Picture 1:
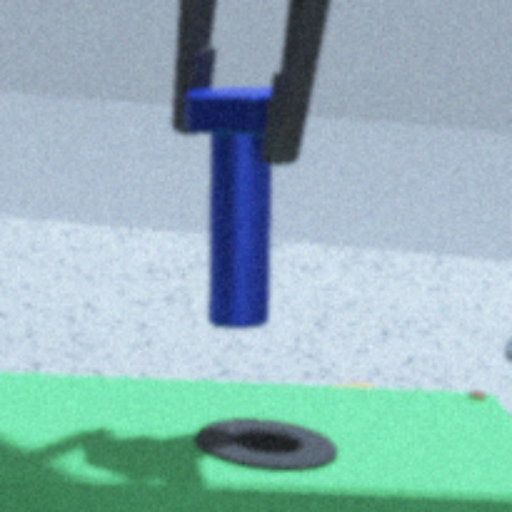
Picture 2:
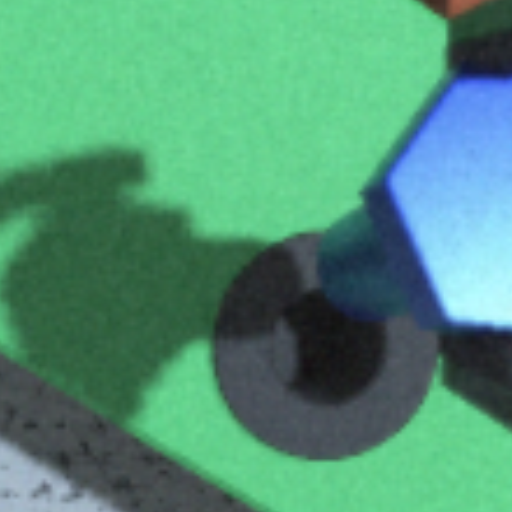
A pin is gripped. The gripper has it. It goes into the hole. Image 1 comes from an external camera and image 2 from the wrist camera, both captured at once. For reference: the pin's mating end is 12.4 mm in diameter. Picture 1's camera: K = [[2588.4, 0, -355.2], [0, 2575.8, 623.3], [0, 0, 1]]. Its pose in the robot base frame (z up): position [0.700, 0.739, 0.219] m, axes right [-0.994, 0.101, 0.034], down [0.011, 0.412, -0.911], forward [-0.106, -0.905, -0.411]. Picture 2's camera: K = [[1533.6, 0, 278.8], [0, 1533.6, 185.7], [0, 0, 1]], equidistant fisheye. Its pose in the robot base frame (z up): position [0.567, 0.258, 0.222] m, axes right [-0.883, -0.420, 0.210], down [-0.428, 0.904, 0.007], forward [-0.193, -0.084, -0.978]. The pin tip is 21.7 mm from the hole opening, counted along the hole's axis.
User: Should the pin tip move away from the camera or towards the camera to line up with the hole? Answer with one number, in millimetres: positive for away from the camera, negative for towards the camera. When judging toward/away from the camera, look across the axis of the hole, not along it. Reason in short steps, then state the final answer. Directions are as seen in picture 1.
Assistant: Picture 1: leading end at (238, 324), hole at (266, 440)
Picture 2: leading end at (370, 265), hole at (329, 346)
Let g be the gap along the axis, d the offset away from picture 1's camera, and s the offset to the right in picture 1
s ≈ -8.7 mm
In picture 1 it looks 22.9 mm out along the axis: 0.94 g + 0.33 d = 22.9
In picture 2 it looks -9.9 mm across the axis (down is positive): -0.93 d + 0.36 s = -9.9
Solving: g = 21.8 mm, d = 7.3 mm
Answer: -7.3

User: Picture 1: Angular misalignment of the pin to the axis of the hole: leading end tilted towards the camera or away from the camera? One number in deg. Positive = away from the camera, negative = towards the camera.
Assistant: -7

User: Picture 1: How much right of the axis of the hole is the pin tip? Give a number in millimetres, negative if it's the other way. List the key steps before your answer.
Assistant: Leading end at (238, 324), hole at (266, 440)
Gap along the axis ≈ 21.7 mm
Pushed straight in, it lands at (225, 424)
Its miss has a component of 43.1 px left
Scale that way ≈ 4.98 px/mm
Offset = 43.1 / 4.98 = 8.7 mm
Answer: -8.7

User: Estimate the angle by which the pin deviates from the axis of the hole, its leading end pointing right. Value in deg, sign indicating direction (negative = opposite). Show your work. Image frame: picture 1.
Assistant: Leading end at (238, 324)
30 mm back along its center line: (240, 177)
If it were straight, that would be at (257, 181)
The difference has a component of 17.8 px left
At about 5.11 px/mm, that's 17.8 / 5.11 = 3.5 mm
Its tail end leans asin(3.5 / 30) = 7° that way, so its leading end points right
Answer: +7
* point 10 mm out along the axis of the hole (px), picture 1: (273, 394)
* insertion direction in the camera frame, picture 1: [-0.03, 0.91, 0.41]
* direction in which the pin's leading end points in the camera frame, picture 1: [0.05, 0.96, 0.27]
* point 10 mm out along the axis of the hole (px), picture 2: (350, 355)
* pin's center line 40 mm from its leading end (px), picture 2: (498, 212)
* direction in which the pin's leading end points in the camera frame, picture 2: [-0.21, 0.16, 0.96]
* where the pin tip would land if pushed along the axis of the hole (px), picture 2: (322, 255)

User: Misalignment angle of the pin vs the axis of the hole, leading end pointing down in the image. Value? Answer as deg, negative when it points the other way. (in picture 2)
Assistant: +10

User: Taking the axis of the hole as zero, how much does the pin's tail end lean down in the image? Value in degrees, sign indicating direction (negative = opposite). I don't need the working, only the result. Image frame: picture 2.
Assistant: -10
